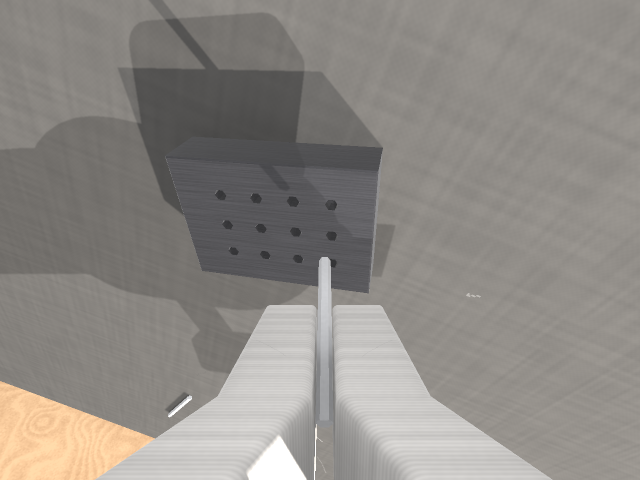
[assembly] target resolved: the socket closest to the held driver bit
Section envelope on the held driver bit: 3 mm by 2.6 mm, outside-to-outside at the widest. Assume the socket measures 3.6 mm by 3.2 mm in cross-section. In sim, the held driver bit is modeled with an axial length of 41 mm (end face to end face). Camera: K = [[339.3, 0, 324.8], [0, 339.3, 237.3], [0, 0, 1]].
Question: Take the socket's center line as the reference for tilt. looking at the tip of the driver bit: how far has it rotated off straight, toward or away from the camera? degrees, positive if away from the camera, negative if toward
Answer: +3.6°
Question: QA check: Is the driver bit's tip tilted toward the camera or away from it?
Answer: The tip is tilted 3.6° away from the camera.
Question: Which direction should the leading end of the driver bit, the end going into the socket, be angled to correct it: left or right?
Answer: right
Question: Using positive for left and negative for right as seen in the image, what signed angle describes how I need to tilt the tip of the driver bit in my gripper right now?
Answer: -11.4°
